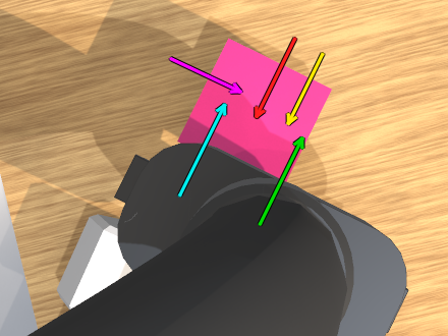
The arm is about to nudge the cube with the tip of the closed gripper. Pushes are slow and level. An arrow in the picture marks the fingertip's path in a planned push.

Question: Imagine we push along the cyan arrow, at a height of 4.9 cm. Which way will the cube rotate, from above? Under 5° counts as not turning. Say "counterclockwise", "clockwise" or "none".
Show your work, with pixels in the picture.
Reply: The push goes from [179, 195] to [224, 105].
In the picture, it goes mostly up.
The center of mass is at [254, 116].
The push's line passes left of the center of mass.
Pushing up, left of the center of mass, turns it clockwise.
Answer: clockwise
